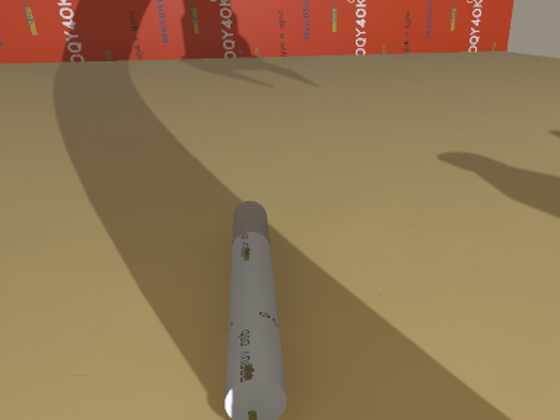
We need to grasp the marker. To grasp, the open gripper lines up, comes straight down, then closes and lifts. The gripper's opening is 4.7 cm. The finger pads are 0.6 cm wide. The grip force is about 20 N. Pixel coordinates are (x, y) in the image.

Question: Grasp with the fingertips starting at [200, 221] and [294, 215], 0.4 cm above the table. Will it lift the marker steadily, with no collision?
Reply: No.
